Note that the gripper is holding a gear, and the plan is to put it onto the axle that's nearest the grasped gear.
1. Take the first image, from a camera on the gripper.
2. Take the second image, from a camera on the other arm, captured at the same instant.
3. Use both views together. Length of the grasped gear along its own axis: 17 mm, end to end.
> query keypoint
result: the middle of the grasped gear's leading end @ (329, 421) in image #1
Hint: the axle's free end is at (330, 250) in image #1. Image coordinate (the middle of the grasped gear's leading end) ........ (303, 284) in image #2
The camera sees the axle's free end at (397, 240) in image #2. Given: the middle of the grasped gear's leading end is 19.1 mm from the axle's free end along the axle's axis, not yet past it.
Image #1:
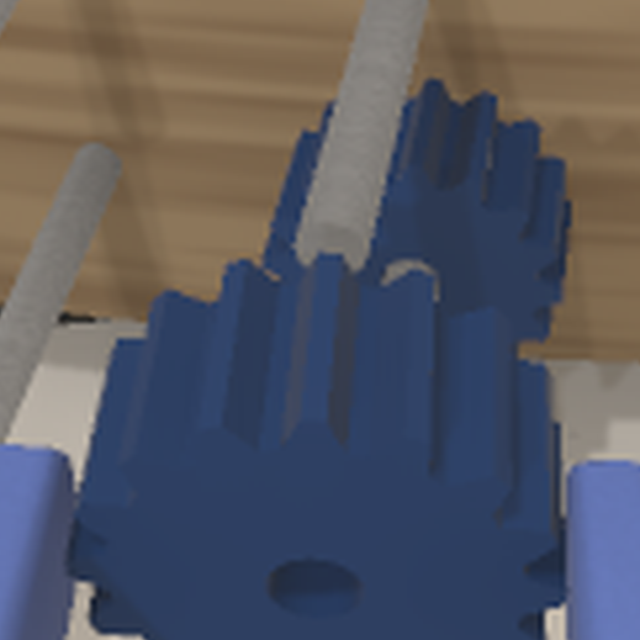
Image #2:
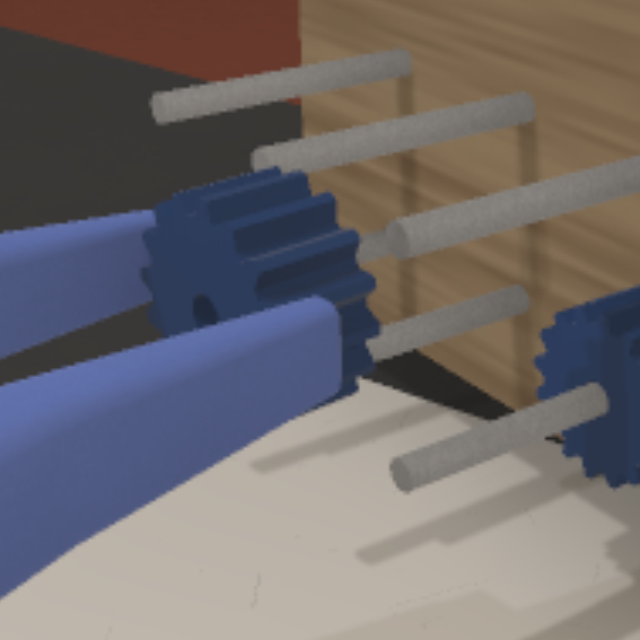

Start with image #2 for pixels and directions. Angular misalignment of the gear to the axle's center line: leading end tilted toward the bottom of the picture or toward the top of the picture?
up
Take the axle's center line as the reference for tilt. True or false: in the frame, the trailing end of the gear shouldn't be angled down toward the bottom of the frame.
True
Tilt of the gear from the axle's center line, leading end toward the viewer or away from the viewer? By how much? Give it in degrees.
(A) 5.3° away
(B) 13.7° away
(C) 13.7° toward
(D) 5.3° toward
A
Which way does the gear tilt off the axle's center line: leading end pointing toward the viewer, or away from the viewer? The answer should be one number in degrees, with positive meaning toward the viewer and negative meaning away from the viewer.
-5.3
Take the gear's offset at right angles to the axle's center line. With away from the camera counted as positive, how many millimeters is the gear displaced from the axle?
-2.1 mm
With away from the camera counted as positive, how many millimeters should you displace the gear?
2.1 mm
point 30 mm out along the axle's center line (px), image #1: (262, 507)
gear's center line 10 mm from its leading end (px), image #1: (321, 515)
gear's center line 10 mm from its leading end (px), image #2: (247, 303)
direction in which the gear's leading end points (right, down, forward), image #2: [0.69, -0.23, 0.68]
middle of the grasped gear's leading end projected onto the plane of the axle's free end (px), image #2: (408, 254)
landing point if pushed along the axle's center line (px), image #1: (367, 265)
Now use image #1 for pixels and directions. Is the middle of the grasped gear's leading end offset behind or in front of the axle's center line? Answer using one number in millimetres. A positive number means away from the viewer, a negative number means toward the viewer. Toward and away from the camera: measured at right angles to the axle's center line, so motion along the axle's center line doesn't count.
0.7
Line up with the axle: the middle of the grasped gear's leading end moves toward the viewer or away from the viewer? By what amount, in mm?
0.7 mm toward
